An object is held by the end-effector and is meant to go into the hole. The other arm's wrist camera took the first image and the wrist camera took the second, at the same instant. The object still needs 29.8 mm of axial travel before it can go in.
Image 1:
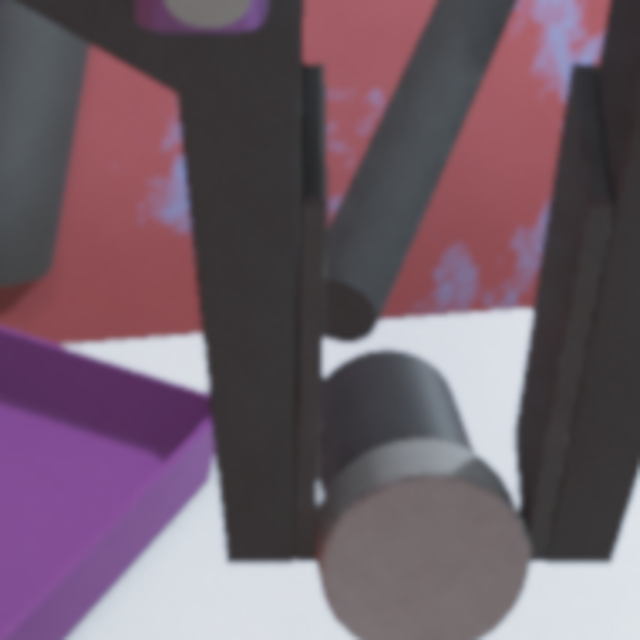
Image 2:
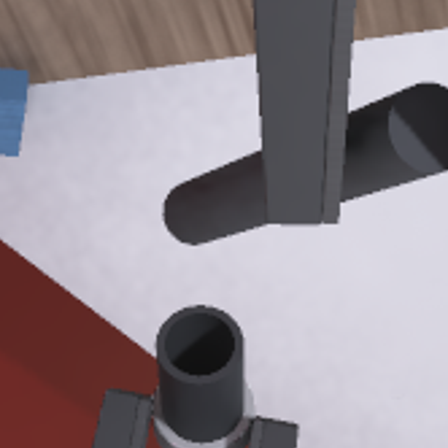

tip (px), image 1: [336, 311]
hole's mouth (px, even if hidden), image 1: [382, 417]
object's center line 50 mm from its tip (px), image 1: [473, 10]
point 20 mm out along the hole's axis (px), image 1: [355, 322]
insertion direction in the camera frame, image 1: [0.08, 0.44, -0.89]
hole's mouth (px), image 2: [199, 344]
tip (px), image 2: [193, 213]
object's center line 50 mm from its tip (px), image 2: [337, 161]
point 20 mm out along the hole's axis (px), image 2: [196, 272]
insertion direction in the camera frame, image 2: [0.00, 0.57, 0.82]
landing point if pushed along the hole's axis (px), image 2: [199, 324]
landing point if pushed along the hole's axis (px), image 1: [373, 450]

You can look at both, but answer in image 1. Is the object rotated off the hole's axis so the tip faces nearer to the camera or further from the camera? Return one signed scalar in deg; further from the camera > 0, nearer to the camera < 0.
15

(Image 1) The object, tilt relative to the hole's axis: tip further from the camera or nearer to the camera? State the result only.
further

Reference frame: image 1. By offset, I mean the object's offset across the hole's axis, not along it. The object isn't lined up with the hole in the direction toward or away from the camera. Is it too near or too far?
Too far

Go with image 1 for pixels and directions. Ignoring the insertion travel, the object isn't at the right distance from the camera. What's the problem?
It's too far from the camera.

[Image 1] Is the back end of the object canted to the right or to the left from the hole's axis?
right

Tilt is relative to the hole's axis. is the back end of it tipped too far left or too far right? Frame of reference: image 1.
right
